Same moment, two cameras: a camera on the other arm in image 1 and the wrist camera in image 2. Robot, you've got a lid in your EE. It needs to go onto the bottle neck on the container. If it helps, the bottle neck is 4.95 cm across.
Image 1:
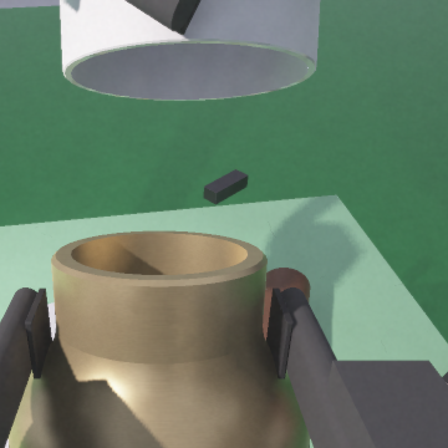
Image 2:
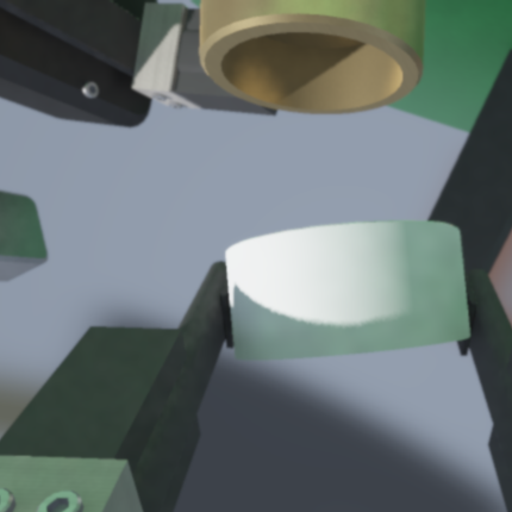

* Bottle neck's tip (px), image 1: [159, 250]
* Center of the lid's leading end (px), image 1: [188, 77]
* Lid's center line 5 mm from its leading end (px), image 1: [188, 52]
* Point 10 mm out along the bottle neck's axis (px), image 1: [159, 207]
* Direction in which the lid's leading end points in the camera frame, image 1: [0.01, 0.98, 0.21]
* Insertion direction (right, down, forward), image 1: [0.00, 0.94, 0.35]
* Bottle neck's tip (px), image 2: [312, 78]
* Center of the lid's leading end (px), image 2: [342, 244]
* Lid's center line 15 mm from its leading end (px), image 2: [348, 308]
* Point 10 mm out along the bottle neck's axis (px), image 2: [311, 122]
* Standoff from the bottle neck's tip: 37.2 mm
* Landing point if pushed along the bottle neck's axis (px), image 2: [348, 85]
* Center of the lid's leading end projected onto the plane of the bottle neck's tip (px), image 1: [185, 245]
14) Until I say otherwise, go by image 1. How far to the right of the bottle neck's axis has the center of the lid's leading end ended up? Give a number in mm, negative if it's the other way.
6.1
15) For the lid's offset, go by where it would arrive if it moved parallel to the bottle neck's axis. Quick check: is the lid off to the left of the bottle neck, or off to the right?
It's off to the right.
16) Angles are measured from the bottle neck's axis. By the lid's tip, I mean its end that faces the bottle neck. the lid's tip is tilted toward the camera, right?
yes
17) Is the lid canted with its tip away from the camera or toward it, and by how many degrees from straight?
Tip toward the camera, 8.1°
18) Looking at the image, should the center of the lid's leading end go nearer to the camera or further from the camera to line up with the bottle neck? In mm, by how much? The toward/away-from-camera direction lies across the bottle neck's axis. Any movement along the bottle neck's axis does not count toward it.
6.2 mm nearer
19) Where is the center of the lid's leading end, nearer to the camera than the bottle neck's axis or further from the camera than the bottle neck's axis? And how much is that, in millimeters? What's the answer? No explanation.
6.2 mm further
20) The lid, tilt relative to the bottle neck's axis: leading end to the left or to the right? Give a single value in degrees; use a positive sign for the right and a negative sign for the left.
0.6
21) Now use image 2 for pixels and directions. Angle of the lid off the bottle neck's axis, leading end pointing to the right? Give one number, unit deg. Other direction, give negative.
-7.2
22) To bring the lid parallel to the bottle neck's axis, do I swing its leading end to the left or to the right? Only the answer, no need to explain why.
Right
